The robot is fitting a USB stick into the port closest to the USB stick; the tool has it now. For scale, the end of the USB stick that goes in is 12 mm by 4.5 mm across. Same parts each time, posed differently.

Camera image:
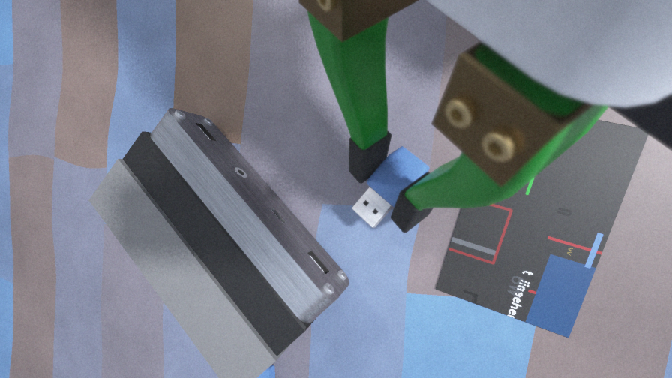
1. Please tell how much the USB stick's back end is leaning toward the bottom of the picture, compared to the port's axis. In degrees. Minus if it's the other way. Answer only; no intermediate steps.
-5
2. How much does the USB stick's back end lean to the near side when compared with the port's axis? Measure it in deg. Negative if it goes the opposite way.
-6
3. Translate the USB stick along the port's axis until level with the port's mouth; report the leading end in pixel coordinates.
[314, 264]

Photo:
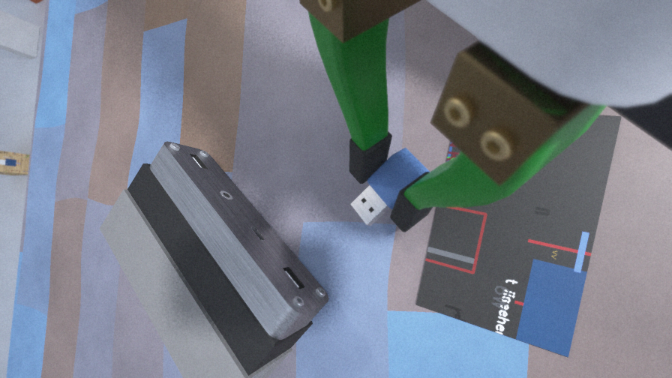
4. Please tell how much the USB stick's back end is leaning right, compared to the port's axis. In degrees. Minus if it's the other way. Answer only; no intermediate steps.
5
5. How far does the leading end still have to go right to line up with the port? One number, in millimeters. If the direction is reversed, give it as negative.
-4.4
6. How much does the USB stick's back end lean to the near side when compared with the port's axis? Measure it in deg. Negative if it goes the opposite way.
1
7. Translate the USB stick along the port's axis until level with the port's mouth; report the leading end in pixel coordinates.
[301, 283]

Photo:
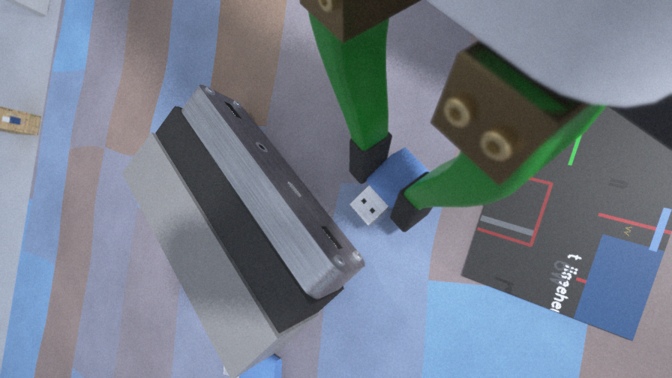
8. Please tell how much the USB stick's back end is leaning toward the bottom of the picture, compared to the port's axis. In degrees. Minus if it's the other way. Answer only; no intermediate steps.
0
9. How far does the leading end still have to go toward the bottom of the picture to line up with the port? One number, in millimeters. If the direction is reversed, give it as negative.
-1.6
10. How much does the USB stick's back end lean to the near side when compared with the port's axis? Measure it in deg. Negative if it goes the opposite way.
0
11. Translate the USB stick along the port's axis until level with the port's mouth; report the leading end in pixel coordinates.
[336, 237]

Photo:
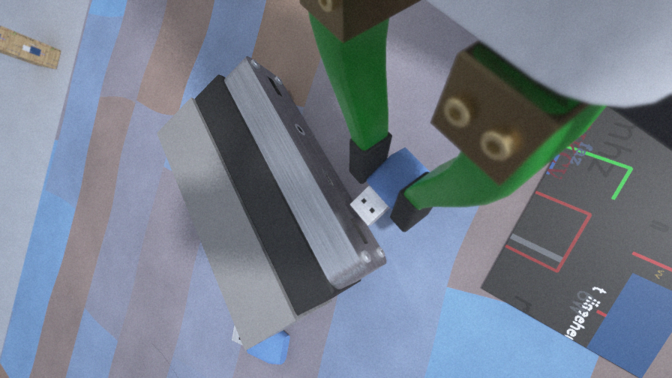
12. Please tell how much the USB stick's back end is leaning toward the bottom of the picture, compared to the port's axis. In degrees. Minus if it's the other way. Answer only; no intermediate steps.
-9
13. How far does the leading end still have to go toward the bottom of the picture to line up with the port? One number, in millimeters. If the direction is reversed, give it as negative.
5.3
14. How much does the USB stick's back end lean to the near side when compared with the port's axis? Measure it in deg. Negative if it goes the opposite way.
-2
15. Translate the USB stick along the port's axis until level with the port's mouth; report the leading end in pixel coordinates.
[351, 221]

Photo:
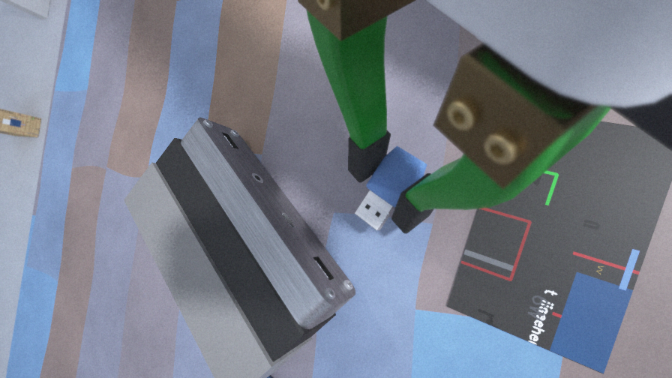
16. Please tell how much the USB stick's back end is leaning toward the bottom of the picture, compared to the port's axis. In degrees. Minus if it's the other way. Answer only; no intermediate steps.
-12
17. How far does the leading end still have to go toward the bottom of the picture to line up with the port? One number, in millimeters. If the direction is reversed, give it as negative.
1.5
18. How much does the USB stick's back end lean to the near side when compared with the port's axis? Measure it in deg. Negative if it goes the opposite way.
-3
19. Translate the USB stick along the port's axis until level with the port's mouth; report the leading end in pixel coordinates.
[320, 266]

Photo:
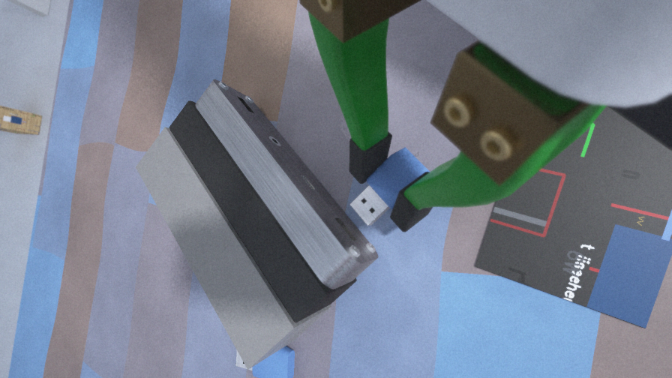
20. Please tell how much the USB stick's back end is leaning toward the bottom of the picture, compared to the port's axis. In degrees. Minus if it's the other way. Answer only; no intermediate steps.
0
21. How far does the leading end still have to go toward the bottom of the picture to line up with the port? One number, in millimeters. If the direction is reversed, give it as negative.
0.0
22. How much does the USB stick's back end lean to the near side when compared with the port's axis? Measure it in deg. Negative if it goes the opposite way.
0
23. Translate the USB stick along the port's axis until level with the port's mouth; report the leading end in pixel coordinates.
[345, 229]
